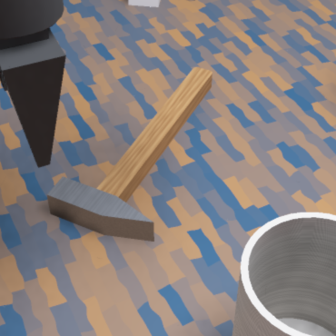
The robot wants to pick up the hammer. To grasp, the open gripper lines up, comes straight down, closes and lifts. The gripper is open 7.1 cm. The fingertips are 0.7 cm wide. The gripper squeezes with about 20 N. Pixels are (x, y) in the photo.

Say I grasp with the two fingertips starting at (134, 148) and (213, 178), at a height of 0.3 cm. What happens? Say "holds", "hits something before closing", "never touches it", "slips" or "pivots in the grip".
pivots in the grip
